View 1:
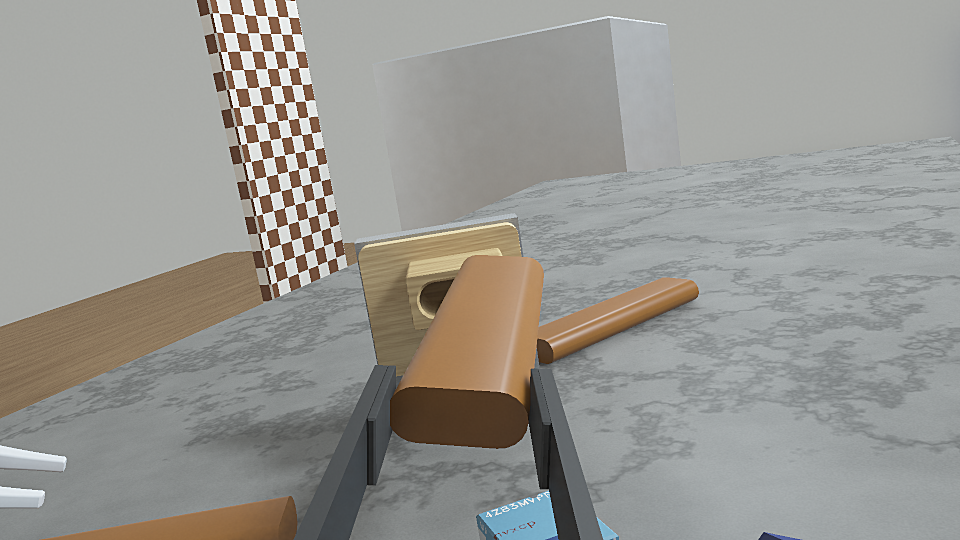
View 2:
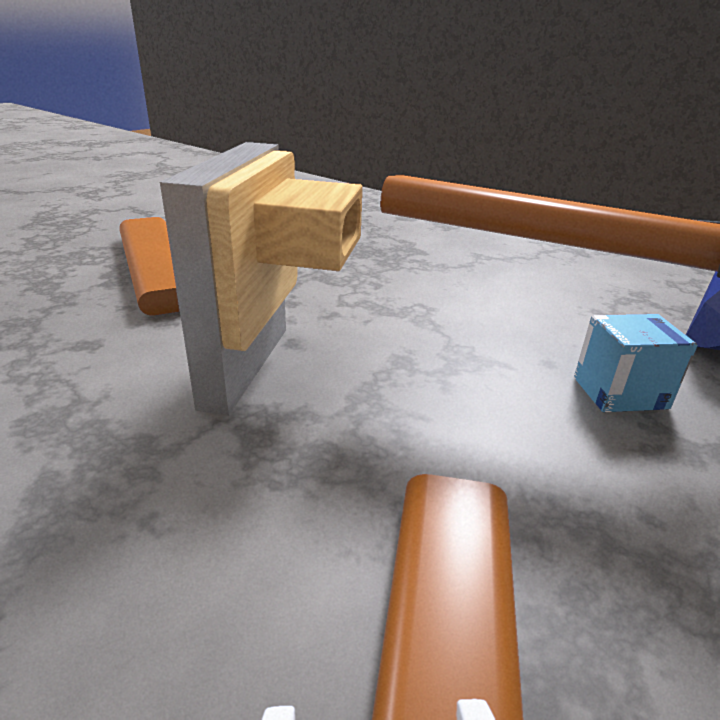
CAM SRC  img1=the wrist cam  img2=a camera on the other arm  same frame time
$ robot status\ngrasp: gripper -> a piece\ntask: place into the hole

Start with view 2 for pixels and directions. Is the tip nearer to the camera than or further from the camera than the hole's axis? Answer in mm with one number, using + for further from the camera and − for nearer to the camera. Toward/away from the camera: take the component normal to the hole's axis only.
13
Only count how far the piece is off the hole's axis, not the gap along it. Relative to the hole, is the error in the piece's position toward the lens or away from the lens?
Away from the lens
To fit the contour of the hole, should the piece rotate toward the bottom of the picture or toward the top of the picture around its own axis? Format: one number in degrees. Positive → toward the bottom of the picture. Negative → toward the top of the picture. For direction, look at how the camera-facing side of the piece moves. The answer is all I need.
10
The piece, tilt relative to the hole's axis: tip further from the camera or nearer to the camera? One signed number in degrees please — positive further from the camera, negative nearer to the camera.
9
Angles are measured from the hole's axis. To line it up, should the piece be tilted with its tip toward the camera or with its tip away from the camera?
Tilt it 9° with its tip toward the camera.
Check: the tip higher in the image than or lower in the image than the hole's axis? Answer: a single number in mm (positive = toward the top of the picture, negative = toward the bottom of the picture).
13
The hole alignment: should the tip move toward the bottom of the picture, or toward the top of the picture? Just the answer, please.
down
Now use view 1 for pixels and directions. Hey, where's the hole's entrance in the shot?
(459, 296)
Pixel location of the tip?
(501, 273)
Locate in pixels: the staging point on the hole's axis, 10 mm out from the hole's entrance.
(460, 302)
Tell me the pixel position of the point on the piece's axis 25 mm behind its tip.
(496, 292)
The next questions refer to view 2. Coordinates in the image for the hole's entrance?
(351, 226)
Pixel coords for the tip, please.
(392, 193)
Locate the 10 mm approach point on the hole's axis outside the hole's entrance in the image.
(378, 228)
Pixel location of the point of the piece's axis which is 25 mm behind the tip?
(456, 204)
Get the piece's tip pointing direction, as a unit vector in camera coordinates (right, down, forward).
[-0.93, -0.24, 0.27]
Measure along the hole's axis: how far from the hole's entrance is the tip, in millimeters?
12 mm
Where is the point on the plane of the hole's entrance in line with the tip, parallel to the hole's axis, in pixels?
(361, 191)
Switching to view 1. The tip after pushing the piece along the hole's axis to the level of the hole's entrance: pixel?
(499, 267)
